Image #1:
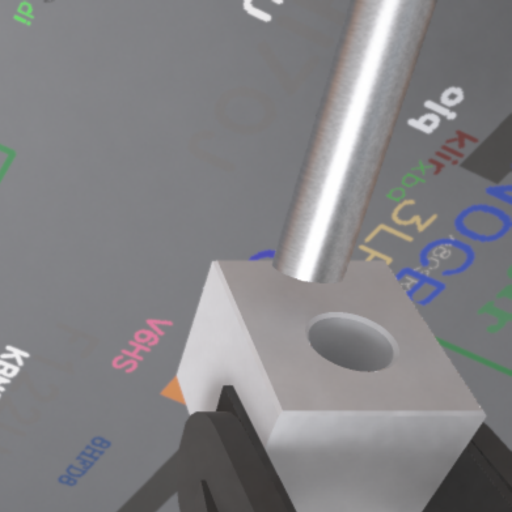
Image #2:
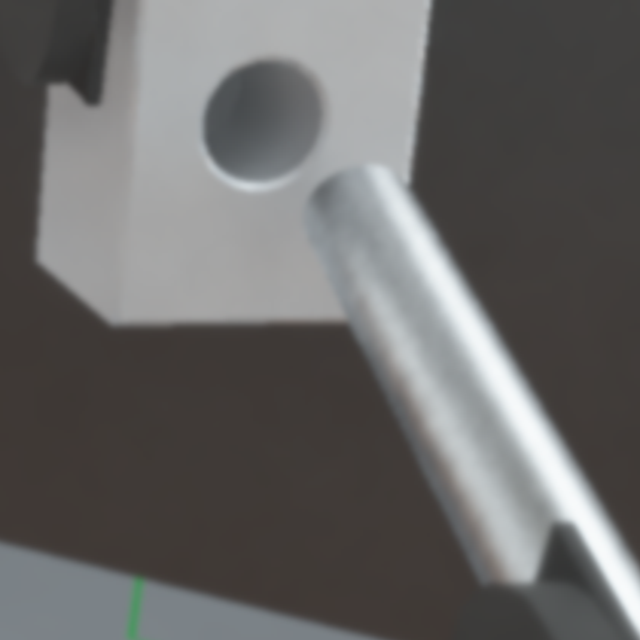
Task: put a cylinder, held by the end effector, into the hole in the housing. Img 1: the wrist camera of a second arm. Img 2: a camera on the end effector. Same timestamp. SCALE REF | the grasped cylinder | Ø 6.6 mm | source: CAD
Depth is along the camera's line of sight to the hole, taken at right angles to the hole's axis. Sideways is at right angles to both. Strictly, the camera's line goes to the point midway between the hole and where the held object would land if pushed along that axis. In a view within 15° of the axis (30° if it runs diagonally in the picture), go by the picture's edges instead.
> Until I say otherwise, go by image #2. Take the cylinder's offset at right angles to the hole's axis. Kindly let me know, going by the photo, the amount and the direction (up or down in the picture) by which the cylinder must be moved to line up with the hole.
Up, 2.4 mm
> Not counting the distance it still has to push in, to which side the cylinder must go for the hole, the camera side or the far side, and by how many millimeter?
To the camera side, 6.0 mm.
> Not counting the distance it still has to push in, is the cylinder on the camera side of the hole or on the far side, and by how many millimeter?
On the far side, 6.0 mm.
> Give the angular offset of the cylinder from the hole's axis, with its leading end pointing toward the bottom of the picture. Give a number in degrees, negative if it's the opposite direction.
-18
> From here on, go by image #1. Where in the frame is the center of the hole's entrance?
(351, 340)
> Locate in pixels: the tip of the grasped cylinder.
(307, 270)
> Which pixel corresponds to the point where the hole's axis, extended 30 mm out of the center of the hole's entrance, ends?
(493, 49)
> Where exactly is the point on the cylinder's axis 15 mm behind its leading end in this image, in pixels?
(356, 117)
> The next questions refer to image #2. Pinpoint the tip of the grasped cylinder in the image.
(356, 212)
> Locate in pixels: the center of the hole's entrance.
(264, 123)
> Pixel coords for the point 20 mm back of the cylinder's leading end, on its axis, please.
(459, 397)
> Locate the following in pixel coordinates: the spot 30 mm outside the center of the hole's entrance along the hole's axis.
(493, 230)
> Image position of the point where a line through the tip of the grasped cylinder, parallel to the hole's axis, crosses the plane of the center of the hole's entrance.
(323, 195)
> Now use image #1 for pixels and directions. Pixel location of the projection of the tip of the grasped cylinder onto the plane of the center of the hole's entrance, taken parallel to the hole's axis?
(291, 309)
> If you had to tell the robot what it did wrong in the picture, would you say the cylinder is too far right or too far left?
I'd say it's too far left.
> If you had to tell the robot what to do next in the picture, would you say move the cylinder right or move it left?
I'd say move it right.
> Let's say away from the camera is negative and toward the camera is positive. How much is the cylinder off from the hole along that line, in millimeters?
-1.5 mm
